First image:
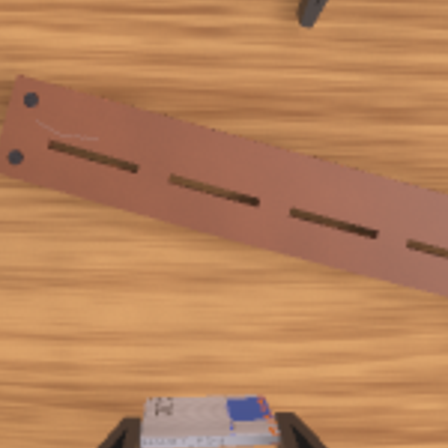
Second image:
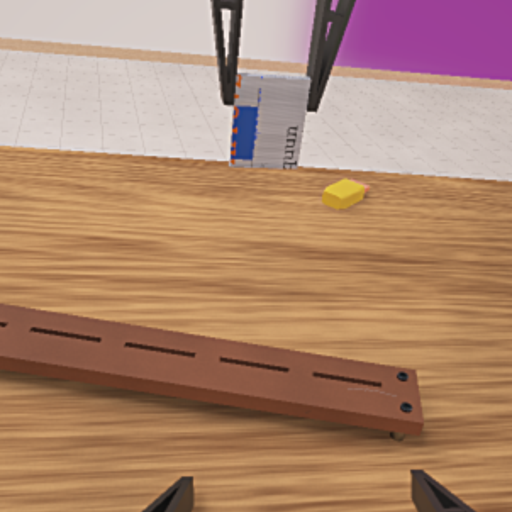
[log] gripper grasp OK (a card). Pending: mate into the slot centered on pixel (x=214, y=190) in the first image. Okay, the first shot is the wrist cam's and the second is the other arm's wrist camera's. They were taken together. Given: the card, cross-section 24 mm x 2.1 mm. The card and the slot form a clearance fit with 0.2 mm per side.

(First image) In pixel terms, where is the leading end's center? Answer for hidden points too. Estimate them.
[205, 401]
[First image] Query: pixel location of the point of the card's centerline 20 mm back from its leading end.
[208, 425]
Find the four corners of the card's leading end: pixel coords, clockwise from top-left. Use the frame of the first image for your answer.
[146, 397], [263, 393], [263, 403], [146, 407]
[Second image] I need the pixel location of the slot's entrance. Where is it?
[253, 364]
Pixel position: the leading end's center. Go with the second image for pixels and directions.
[263, 167]
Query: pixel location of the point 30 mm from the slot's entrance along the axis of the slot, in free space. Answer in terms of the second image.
[263, 292]
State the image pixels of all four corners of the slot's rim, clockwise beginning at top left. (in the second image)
[219, 356], [289, 368], [288, 372], [218, 361]
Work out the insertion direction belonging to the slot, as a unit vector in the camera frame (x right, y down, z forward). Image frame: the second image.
[-0.14, 0.84, 0.52]
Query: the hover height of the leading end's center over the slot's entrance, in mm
56.9
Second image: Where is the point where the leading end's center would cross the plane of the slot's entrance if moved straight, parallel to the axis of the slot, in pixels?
[247, 301]
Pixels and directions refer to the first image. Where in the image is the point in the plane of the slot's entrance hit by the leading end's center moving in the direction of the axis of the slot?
[204, 334]
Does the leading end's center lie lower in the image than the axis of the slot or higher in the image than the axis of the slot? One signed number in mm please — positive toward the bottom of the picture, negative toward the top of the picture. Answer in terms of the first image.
38.2
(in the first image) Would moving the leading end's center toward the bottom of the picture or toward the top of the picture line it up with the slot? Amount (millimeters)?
38.2 mm up
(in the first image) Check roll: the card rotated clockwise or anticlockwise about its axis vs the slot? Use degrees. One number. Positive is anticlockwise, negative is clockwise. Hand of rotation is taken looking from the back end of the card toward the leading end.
17.3
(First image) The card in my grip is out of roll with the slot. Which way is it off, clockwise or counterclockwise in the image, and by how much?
Counterclockwise, by 17.3°.
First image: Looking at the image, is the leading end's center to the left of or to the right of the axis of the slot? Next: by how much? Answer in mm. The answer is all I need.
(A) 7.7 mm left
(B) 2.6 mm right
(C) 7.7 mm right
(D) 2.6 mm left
D
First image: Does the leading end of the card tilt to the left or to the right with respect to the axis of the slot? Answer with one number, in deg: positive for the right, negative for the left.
-1.4
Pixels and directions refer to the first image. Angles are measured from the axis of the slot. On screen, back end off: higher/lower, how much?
Higher, 5.4°
